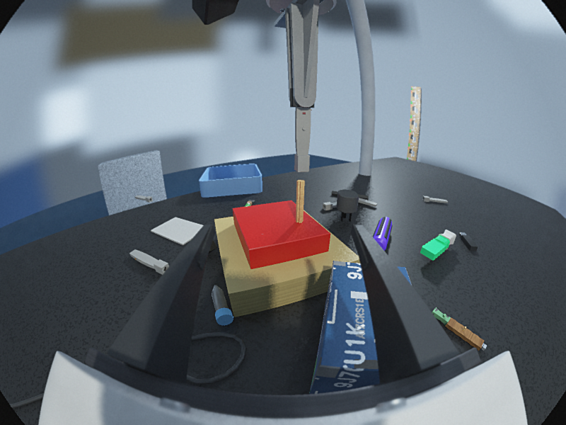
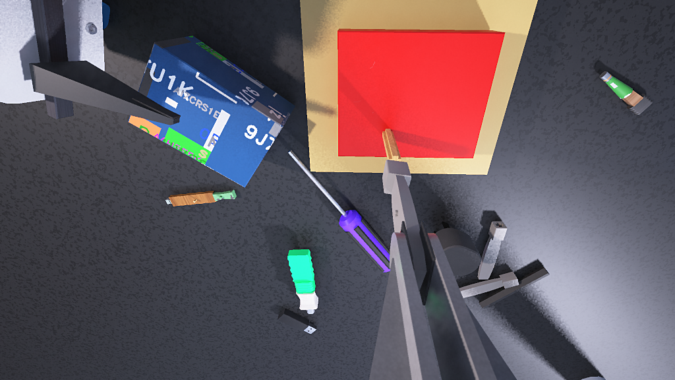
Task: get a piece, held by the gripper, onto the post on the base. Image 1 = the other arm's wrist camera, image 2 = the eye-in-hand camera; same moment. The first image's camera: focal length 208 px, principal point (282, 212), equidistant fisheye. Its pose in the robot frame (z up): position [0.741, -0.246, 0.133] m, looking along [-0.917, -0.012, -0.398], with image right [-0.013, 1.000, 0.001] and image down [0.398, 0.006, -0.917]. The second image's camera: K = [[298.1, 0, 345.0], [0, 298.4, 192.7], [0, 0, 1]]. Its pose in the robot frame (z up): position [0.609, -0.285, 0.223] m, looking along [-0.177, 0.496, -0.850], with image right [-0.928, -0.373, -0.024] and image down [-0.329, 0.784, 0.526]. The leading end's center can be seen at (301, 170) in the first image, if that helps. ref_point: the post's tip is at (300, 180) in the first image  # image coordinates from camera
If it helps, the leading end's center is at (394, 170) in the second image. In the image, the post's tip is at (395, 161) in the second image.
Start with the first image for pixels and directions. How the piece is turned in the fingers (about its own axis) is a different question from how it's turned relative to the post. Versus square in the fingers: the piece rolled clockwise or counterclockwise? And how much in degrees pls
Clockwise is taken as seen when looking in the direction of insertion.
clockwise, 6.7 degrees
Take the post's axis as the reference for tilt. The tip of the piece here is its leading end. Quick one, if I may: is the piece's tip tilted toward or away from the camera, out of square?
Away
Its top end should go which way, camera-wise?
Away from the camera.
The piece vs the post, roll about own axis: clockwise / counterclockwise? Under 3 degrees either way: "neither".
clockwise
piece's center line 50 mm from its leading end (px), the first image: (303, 112)
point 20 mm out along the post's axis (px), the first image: (301, 158)
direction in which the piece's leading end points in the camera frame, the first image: [0.00, 0.90, 0.43]
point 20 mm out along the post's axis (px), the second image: (400, 181)
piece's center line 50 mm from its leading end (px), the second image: (407, 238)
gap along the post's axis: 9.3 mm
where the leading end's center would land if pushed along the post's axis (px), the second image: (392, 161)
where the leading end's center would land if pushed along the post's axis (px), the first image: (301, 181)
